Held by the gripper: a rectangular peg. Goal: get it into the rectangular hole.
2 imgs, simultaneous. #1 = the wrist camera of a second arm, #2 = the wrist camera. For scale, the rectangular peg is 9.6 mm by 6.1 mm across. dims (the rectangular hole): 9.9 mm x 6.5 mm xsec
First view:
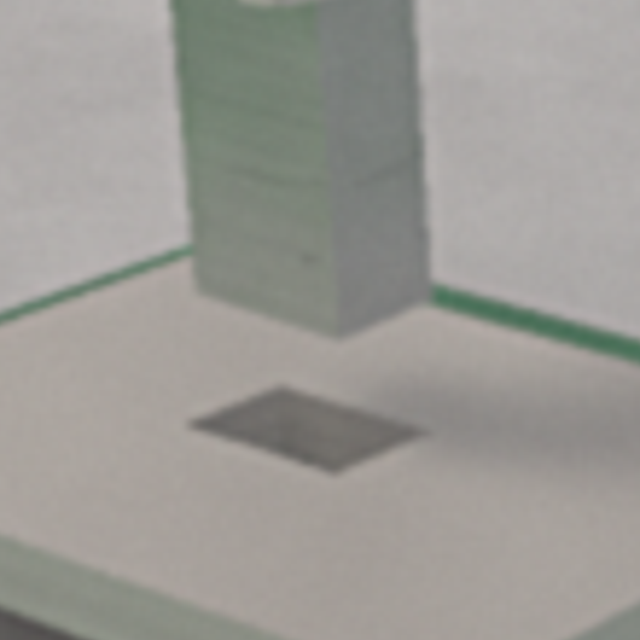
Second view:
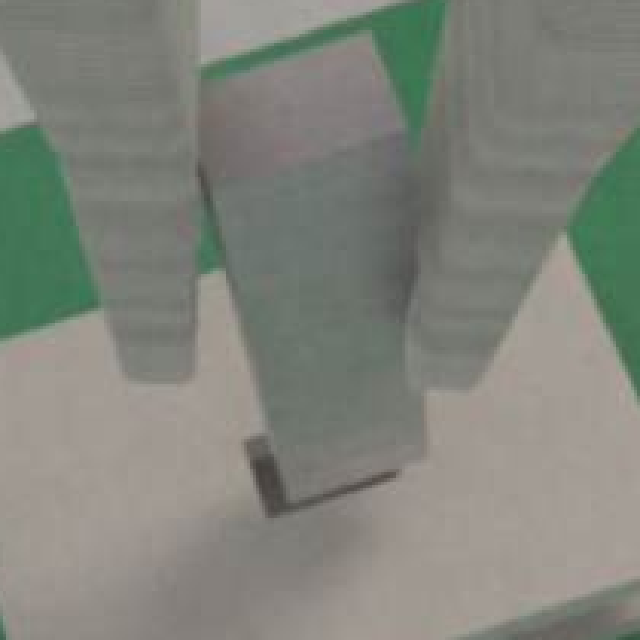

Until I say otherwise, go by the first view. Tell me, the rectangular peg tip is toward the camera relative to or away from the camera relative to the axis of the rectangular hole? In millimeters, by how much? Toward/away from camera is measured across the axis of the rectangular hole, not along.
away, 2.5 mm
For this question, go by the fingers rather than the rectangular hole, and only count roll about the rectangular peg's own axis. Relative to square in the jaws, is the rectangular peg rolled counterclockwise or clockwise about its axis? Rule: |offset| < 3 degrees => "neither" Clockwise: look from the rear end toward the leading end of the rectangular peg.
counterclockwise
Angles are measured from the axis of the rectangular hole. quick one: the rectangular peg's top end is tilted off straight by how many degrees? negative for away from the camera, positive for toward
+3°
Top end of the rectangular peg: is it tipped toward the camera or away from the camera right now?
toward
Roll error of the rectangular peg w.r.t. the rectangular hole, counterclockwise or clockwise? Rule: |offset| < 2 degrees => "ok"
ok
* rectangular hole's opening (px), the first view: (307, 428)
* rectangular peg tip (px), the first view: (313, 296)
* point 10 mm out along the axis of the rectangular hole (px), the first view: (296, 223)
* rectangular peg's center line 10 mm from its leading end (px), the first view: (298, 92)
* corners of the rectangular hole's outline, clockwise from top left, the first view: (182, 424), (280, 385), (432, 432), (335, 474)
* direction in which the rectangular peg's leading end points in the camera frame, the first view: [0.04, 0.91, 0.42]
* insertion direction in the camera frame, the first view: [0.02, 0.93, 0.37]
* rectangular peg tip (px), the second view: (345, 442)
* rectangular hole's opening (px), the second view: (321, 458)
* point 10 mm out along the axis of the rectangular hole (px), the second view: (312, 389)
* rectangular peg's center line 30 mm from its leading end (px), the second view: (294, 134)
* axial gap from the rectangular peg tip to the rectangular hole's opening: 5.6 mm
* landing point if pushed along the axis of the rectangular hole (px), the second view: (348, 478)
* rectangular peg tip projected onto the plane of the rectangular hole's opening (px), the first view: (319, 408)
